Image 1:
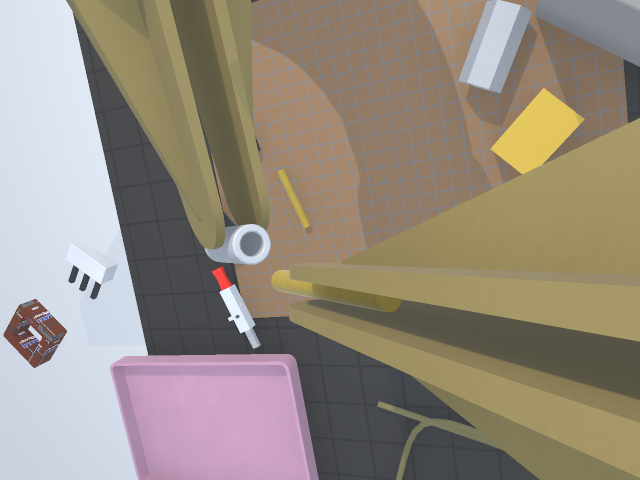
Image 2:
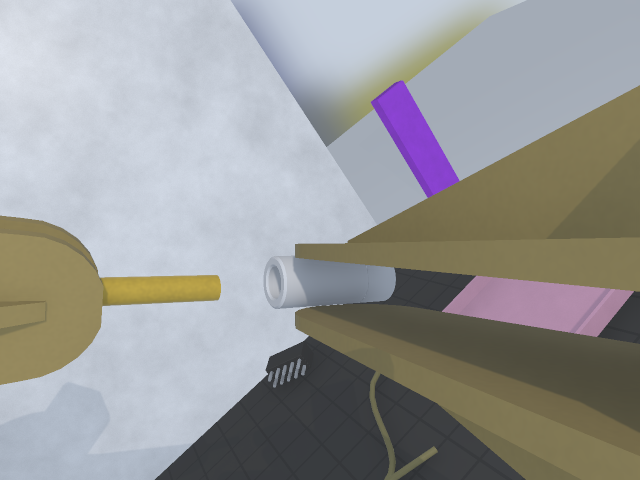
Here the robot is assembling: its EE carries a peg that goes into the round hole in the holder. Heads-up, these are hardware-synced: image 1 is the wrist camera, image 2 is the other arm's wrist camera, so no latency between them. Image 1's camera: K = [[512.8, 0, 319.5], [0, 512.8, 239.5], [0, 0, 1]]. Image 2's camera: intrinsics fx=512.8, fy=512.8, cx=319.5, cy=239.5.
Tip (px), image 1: (281,280)
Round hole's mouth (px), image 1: (252,244)
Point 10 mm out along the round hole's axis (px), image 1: (269,243)
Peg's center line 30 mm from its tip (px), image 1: (351,291)
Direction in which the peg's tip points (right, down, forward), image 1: [-0.46, 0.01, 0.89]
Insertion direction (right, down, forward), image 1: [-0.47, 0.01, 0.88]
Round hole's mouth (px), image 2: (273,282)
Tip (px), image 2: (216,287)
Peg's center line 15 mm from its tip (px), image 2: (131,290)
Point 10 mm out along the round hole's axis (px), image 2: (219,285)
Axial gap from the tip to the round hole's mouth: 7.4 mm
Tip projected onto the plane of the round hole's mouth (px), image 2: (253,285)
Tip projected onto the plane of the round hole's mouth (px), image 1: (268,278)

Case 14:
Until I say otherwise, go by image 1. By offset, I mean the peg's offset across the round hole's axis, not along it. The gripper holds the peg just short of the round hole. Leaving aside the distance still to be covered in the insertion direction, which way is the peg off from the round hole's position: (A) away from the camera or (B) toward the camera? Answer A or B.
A

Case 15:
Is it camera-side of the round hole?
No.

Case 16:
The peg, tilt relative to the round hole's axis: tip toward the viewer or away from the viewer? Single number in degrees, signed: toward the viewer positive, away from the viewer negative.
-0.7

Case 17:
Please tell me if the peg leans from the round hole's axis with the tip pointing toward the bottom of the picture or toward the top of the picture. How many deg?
Up, 0.3 degrees

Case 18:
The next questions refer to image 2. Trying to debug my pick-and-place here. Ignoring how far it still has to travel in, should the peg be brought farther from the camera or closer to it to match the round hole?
Closer

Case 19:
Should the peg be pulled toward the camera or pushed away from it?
pulled
